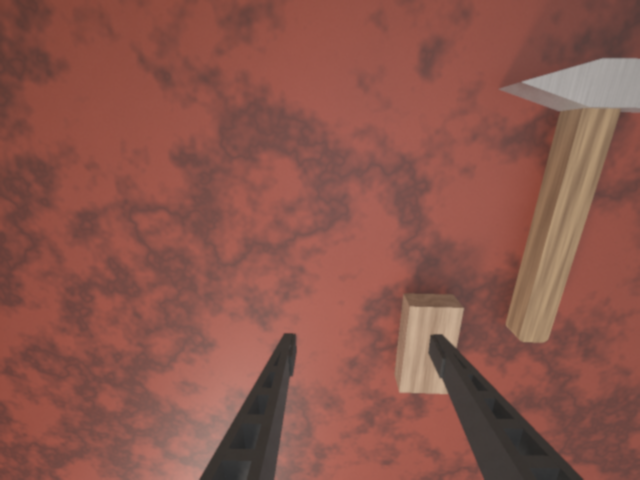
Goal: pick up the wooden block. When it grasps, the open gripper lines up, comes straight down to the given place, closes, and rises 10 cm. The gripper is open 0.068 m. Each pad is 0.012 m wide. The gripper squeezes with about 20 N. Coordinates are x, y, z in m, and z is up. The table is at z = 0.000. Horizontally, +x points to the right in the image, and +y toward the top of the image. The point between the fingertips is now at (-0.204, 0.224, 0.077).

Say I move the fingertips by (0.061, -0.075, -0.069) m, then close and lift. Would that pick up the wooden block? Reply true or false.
true

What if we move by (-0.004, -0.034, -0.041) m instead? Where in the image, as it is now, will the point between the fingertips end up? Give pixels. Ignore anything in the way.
(347, 345)

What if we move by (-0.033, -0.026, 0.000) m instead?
(299, 380)
